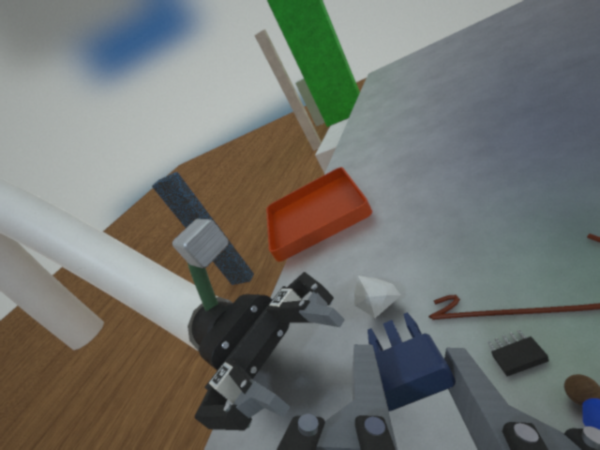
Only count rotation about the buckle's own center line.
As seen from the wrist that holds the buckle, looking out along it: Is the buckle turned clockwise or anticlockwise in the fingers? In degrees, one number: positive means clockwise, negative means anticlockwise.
-28.5
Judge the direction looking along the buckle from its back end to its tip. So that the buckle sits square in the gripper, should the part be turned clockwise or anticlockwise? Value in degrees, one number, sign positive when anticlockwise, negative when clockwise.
-28.5
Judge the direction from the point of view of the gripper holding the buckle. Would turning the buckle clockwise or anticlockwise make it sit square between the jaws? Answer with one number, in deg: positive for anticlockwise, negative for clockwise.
-28.5
